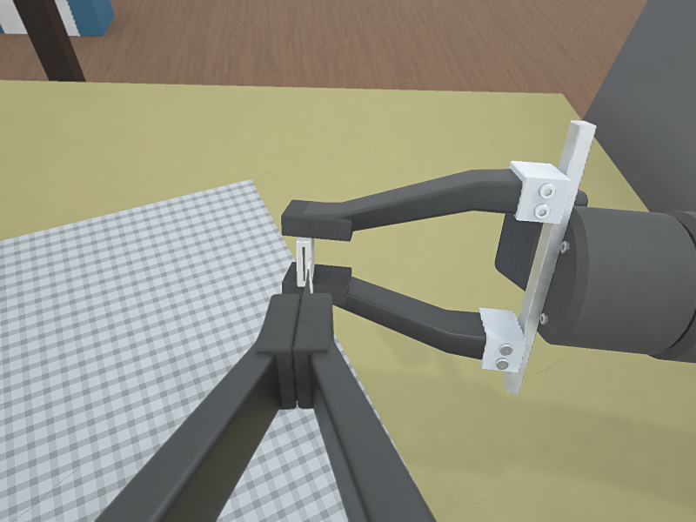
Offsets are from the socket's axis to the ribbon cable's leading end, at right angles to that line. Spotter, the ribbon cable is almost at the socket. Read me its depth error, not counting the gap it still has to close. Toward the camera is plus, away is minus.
+0.7 mm
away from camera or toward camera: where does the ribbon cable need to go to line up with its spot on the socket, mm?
away from camera, 0.7 mm
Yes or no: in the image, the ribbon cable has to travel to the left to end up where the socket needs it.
Yes
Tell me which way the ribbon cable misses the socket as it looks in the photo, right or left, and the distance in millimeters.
Right, 3.7 millimeters
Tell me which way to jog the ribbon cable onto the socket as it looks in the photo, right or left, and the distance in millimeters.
Left, 3.7 millimeters
